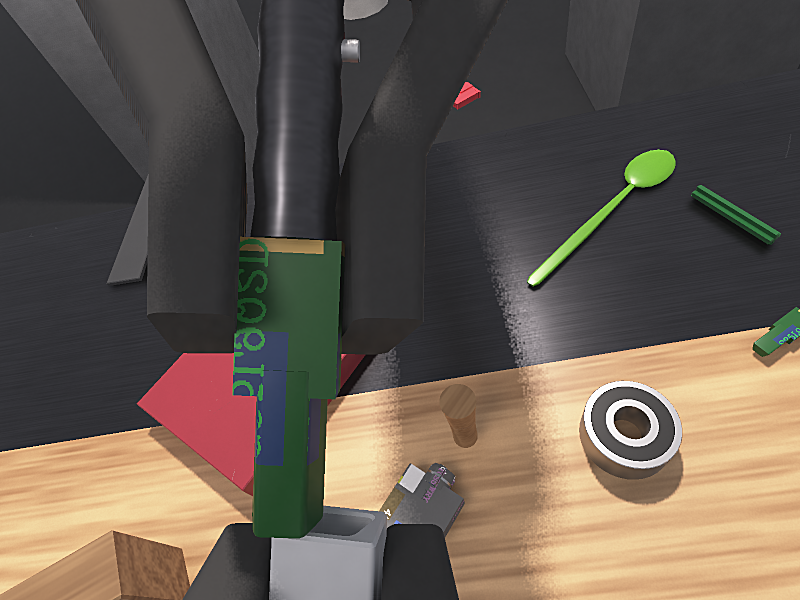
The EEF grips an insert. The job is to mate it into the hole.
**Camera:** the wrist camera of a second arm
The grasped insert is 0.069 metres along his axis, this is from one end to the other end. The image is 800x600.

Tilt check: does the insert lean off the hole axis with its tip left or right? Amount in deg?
0 degrees
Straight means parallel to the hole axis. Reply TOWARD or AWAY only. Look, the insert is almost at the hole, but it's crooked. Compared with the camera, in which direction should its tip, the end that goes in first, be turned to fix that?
TOWARD
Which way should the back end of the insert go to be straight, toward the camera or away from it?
Away from the camera, by 2°.
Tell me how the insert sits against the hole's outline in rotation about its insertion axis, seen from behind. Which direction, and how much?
Counterclockwise, 9 degrees
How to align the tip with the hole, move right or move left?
right
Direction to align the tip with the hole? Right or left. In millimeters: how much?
5.8 mm right
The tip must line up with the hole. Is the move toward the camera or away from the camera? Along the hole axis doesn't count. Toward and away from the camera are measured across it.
away
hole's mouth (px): (332,521)
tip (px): (283,526)
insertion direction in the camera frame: [-0.04, 1.00, -0.01]
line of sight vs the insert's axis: 64 degrees
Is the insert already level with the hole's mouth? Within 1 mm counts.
yes
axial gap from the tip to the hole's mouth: 0.2 mm
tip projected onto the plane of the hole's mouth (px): (283,528)
